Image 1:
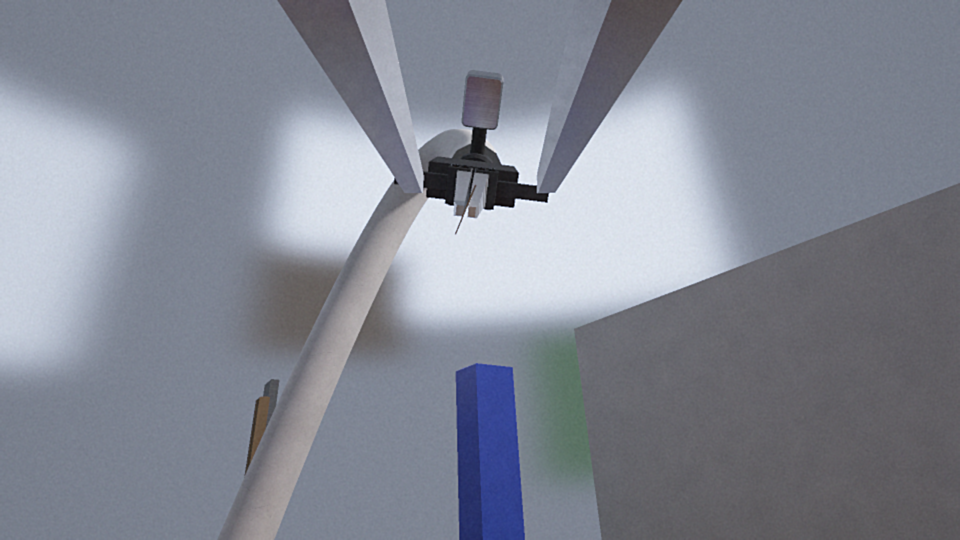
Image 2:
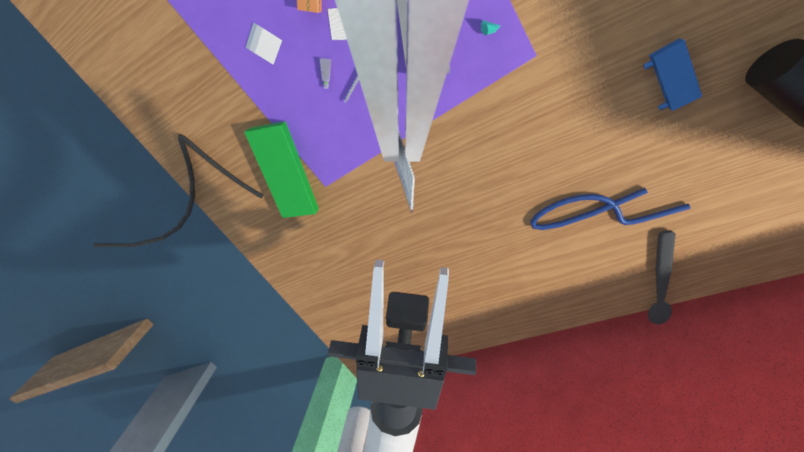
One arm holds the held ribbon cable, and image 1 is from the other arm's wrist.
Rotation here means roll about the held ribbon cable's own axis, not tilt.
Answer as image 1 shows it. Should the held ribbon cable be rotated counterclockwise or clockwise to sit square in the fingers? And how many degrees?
counterclockwise, 16°
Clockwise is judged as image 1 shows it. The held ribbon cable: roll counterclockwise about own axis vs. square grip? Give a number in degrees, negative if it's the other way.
-16
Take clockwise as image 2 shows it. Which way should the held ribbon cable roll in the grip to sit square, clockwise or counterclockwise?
clockwise
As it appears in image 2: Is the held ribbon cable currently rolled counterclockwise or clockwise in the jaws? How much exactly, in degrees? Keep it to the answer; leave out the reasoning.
counterclockwise, 16°
